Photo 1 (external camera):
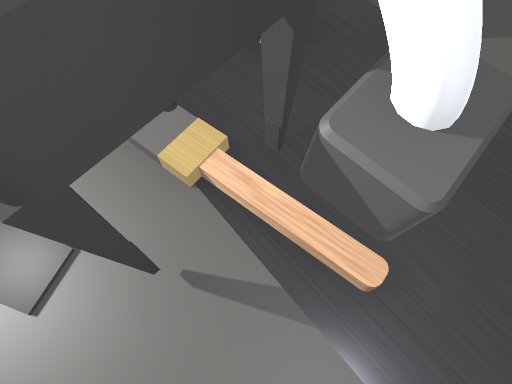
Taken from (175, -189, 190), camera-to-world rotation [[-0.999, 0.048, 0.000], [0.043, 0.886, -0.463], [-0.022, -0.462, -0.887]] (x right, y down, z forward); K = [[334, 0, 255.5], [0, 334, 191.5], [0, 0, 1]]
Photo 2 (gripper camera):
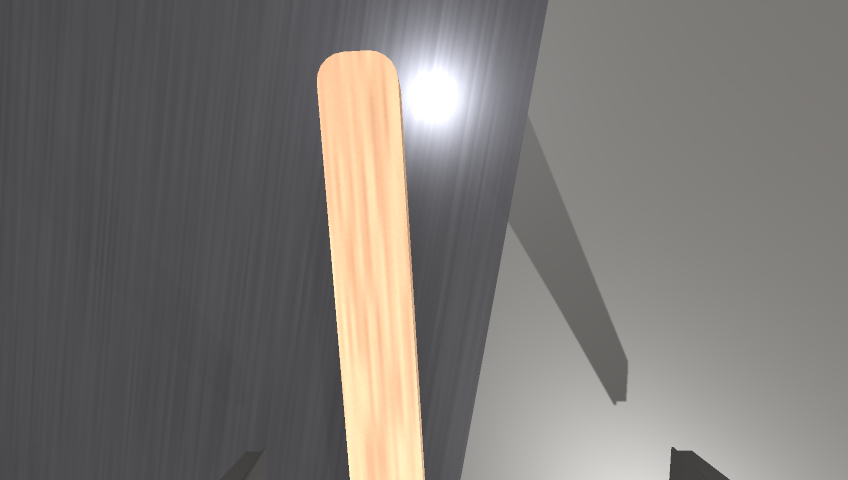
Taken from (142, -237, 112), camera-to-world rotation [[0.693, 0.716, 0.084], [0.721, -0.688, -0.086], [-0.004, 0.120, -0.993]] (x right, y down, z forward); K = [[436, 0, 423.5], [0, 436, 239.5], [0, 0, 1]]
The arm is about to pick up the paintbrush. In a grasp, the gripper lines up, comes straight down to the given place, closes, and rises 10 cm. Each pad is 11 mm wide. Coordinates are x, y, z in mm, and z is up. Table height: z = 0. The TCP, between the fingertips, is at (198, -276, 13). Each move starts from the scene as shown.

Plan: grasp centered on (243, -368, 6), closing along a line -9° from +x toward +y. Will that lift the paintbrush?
No

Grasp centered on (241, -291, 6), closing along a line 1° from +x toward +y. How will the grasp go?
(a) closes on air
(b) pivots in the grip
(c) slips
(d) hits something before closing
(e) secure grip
d

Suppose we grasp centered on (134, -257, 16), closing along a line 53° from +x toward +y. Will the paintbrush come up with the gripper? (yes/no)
no

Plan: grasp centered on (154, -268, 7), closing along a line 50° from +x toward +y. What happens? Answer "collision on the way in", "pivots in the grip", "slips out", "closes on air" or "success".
success

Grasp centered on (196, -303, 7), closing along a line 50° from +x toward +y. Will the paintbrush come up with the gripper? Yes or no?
Yes

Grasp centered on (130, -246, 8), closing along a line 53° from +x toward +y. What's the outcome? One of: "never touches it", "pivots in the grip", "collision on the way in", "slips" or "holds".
holds

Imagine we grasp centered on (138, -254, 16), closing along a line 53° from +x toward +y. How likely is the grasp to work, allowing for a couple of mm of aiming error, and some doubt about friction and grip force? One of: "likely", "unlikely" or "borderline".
unlikely

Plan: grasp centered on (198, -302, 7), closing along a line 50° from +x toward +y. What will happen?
It's held firmly, and lifts cleanly.

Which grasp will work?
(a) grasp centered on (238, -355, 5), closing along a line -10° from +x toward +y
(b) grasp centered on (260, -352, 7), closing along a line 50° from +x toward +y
(b)
